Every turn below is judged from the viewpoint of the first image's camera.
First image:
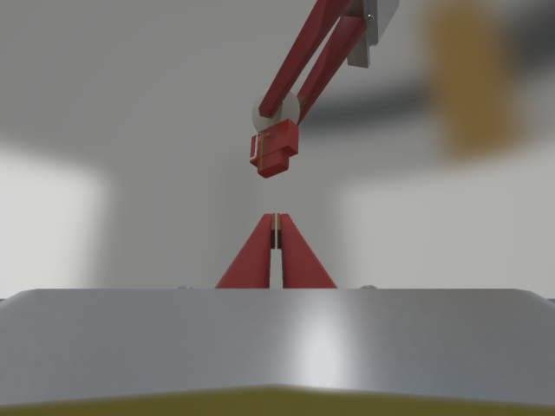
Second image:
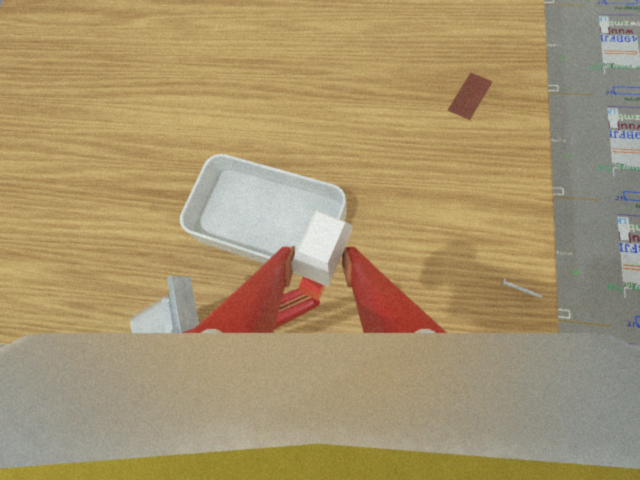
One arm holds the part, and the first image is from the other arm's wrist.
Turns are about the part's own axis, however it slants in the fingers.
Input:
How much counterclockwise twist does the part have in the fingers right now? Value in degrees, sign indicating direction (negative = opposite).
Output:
+23
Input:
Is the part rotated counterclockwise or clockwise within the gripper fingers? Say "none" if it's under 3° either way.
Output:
counterclockwise
